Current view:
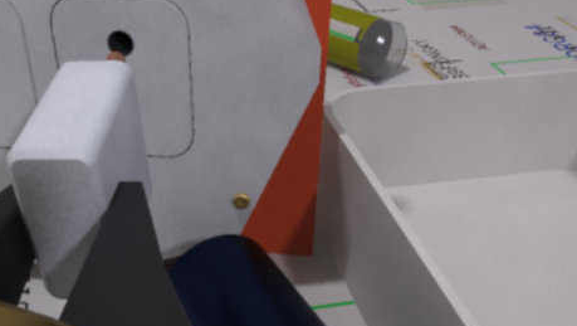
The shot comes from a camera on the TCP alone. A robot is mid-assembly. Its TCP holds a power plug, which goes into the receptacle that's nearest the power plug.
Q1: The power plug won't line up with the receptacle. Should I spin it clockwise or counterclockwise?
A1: Spin it 2° clockwise.
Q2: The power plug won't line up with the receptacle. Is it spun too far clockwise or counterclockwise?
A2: It's spun 2° too far counterclockwise.
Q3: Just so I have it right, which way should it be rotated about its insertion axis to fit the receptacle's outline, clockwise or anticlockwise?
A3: Clockwise
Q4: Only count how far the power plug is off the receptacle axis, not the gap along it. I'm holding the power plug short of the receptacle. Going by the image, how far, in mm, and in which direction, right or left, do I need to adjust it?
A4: 2.2 mm, left
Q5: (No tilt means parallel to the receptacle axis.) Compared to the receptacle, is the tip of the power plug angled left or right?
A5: Left.
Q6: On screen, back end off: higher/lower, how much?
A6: Lower, 3°
